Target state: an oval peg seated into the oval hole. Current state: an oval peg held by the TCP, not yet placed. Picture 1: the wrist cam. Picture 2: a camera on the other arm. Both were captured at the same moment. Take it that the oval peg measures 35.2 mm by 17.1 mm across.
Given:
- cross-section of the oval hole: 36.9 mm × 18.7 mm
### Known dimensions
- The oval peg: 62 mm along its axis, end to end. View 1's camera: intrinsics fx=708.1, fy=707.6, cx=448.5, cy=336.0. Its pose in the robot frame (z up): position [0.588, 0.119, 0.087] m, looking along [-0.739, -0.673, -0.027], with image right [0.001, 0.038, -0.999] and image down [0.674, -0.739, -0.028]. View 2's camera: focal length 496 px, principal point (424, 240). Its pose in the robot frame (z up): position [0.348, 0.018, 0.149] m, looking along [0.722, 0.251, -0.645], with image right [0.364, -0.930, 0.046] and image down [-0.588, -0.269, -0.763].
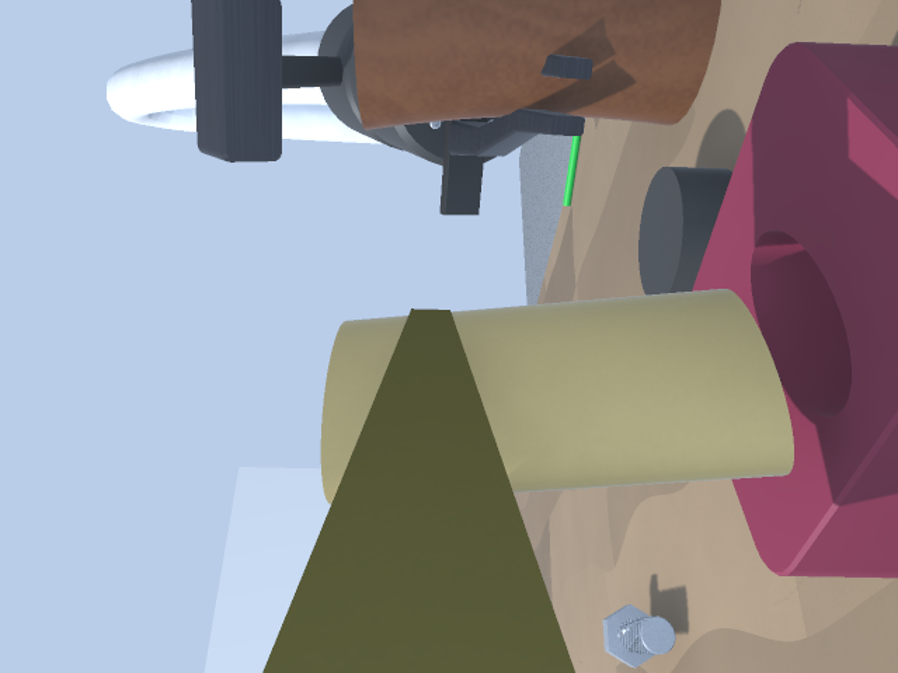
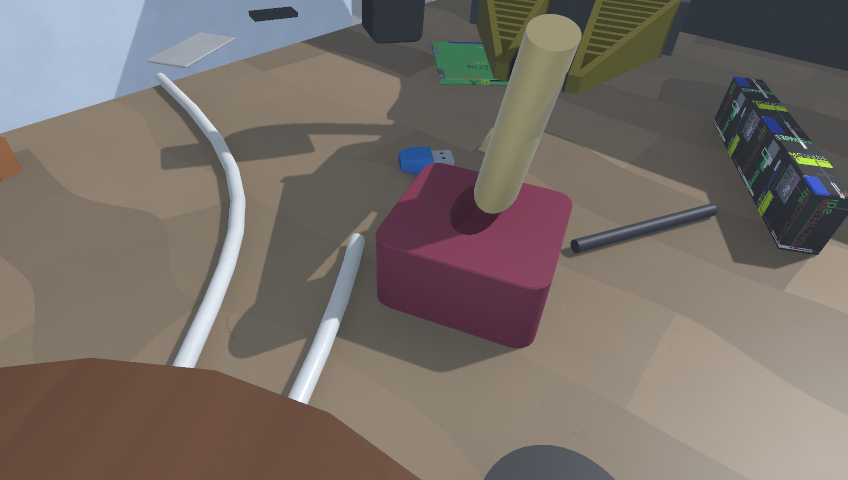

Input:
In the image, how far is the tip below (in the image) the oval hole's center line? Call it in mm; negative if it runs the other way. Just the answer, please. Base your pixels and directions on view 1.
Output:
8.8
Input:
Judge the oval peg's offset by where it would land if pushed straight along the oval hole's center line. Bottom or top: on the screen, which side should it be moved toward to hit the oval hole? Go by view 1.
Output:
top
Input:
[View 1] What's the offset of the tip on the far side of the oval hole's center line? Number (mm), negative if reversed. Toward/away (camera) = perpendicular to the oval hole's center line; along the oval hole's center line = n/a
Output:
-1.2
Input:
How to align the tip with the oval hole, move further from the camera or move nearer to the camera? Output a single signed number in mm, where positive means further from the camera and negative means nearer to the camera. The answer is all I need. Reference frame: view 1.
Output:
1.2
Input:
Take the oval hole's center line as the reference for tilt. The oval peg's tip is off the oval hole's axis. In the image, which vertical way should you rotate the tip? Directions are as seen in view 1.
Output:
Down
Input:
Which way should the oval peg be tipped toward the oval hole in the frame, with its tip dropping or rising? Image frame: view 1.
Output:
dropping
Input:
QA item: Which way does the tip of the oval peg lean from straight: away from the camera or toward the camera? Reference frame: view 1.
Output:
The tip leans 6.0° toward the camera.
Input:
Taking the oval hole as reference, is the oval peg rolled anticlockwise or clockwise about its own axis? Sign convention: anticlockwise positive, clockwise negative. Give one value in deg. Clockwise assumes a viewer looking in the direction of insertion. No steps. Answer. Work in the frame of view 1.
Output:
0.6
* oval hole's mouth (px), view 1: (794, 316)
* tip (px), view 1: (750, 373)
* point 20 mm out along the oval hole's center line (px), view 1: (663, 312)
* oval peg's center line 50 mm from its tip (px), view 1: (418, 398)
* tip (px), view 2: (497, 187)
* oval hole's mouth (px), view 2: (476, 207)
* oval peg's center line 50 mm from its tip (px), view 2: (540, 68)
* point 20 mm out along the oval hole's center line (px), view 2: (482, 164)
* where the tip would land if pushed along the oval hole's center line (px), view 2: (494, 201)
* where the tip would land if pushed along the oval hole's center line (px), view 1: (796, 374)
